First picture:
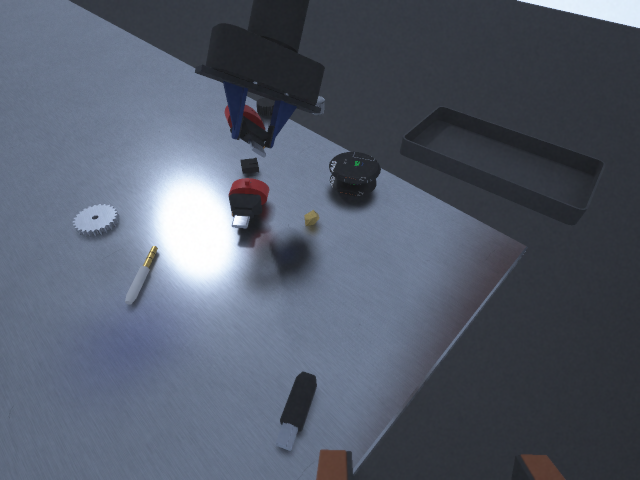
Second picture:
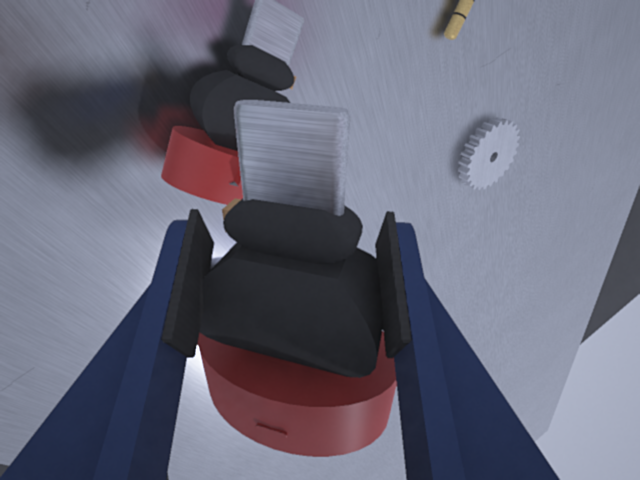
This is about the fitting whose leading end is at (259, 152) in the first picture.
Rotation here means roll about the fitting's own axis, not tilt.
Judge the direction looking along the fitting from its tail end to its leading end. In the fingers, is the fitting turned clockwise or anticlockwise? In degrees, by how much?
Anticlockwise, 17°
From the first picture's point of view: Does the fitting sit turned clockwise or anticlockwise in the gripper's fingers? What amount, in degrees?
Clockwise, 17°
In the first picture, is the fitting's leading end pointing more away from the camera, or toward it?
Toward
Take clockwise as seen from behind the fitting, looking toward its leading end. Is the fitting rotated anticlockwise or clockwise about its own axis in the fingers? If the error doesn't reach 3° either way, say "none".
Anticlockwise
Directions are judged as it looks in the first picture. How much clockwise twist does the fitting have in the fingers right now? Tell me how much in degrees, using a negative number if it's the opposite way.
+17
